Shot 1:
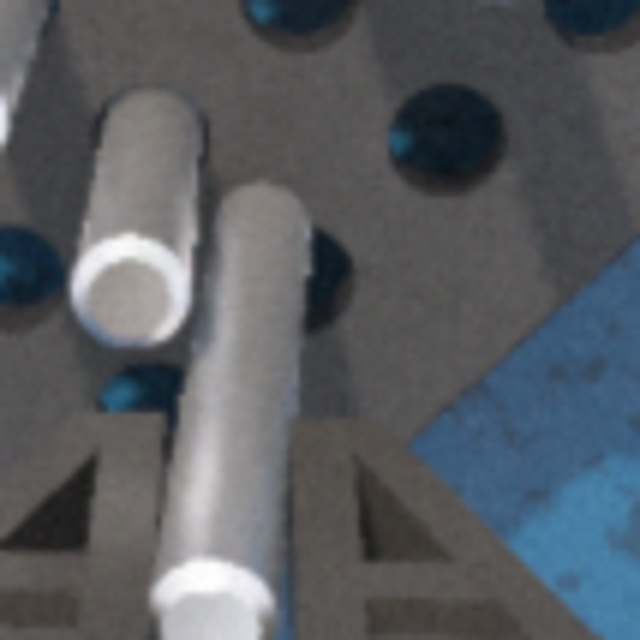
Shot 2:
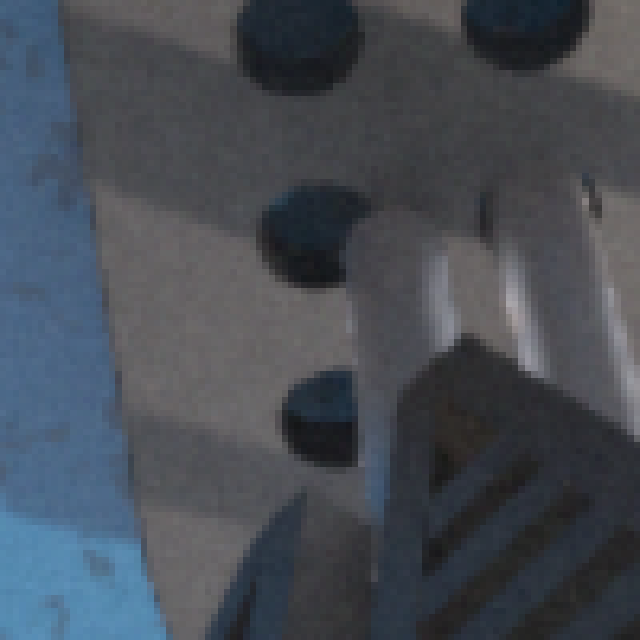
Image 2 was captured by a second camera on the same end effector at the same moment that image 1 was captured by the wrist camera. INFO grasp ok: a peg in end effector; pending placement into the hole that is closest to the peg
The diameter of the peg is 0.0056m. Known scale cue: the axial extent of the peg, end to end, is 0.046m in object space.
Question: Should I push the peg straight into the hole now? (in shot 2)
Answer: No. Tilt the peg's back end 5° away from the camera, pivoting on its tip. Move the peg 3.9 mm left and 1.2 mm toward the camera. Then push it straight in.
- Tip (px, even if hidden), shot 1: (262, 223)
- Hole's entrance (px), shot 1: (297, 280)
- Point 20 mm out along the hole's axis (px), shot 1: (303, 406)
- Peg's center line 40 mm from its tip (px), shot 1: (219, 559)
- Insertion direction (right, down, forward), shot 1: [0.04, -0.33, 0.94]
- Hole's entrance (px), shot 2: (319, 236)
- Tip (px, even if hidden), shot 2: (393, 248)
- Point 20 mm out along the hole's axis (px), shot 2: (341, 442)
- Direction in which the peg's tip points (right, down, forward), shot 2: [-0.03, -0.44, 0.90]
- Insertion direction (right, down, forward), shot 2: [-0.05, -0.51, 0.86]
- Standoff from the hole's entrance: 0.3 mm
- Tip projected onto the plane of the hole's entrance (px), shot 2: (393, 245)
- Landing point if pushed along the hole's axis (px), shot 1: (262, 222)
